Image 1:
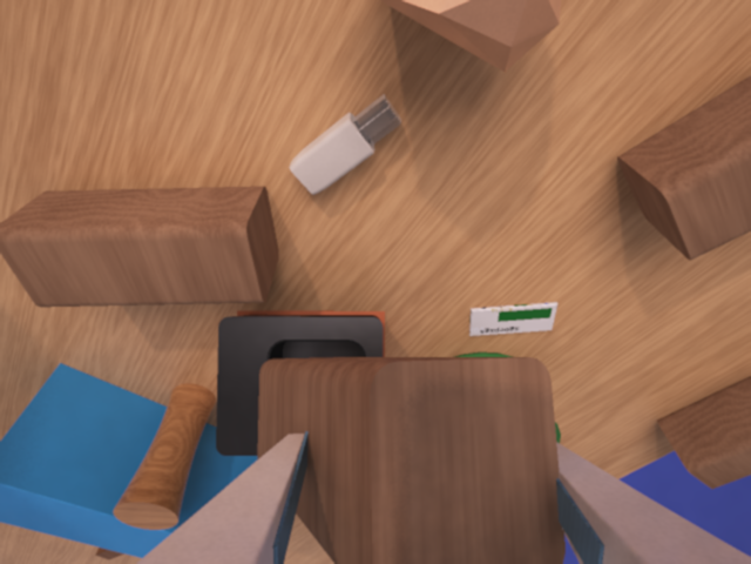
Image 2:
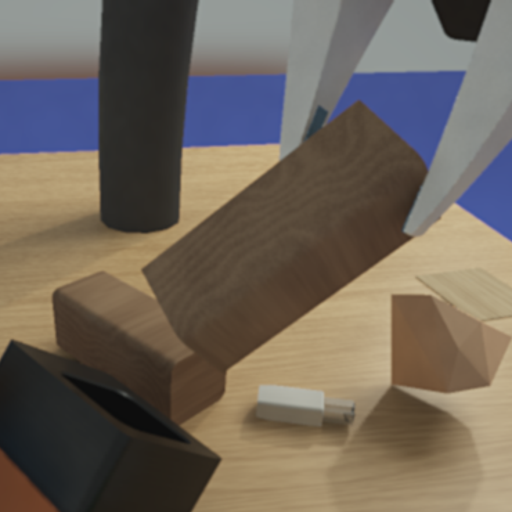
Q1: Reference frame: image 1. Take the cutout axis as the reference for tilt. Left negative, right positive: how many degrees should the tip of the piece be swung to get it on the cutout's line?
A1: 24.4°
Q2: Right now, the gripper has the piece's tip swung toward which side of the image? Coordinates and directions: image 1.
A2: Left
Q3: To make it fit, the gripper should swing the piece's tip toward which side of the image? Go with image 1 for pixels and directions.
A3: Right
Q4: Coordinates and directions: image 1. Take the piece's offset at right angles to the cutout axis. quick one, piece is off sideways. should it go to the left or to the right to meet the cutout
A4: to the left
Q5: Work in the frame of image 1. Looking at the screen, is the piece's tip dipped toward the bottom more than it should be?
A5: Yes
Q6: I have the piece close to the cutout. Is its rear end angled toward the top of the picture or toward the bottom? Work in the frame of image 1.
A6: Top
